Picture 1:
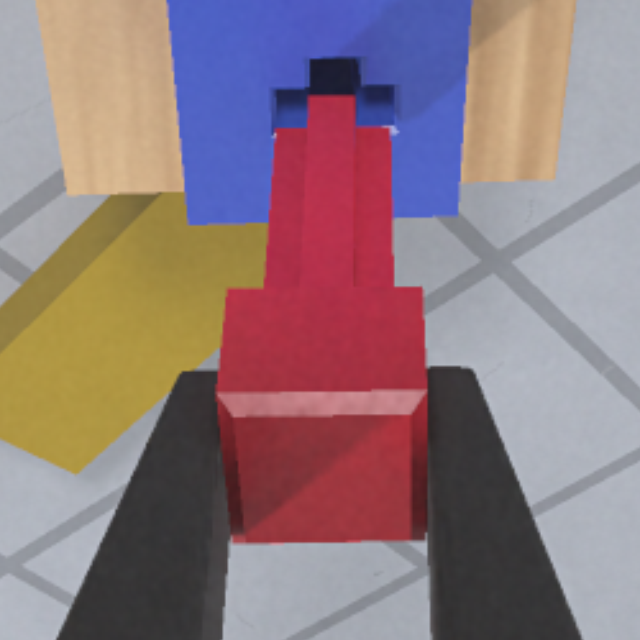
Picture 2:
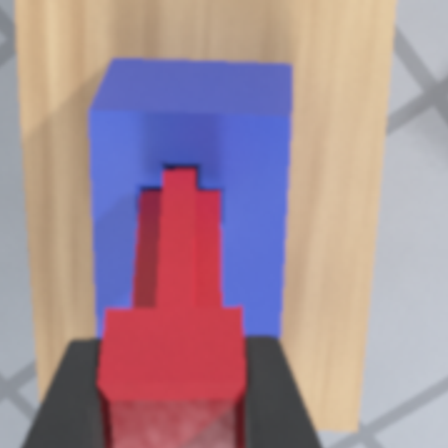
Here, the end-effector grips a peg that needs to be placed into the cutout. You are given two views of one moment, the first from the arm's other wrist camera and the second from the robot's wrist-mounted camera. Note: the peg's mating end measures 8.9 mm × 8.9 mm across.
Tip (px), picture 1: [334, 143]
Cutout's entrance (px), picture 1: [335, 110]
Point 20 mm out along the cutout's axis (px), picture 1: [352, 284]
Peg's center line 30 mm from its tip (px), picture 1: [327, 384]
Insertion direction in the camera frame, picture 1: [-0.10, -0.76, 0.64]
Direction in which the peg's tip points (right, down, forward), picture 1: [-0.03, -0.68, 0.74]
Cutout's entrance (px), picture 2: [179, 204]
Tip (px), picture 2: [180, 202]
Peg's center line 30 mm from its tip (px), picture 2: [175, 374]
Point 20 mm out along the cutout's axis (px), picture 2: [162, 287]
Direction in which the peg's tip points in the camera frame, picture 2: [-0.03, -0.68, 0.74]
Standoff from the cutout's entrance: 2.4 mm
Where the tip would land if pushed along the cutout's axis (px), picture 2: [182, 193]
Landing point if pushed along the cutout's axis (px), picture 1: [332, 125]
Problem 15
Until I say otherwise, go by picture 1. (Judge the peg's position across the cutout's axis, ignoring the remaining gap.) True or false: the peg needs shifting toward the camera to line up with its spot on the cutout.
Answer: True
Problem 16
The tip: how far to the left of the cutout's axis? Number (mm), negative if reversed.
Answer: 0.4
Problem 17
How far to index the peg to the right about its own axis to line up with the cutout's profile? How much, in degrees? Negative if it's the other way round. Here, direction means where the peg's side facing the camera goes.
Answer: 1
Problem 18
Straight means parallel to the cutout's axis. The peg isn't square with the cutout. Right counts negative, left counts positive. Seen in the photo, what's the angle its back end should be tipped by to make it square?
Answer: -4°
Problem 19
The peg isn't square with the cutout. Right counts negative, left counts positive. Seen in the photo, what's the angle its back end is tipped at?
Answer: 4°
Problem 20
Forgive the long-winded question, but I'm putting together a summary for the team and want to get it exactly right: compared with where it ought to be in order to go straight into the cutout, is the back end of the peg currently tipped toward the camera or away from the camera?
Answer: Toward
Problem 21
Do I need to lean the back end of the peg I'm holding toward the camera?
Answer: No.
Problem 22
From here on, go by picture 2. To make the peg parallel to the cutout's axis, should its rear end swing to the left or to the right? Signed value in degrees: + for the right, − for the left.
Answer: -5
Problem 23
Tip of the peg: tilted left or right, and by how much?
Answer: Left by 5°
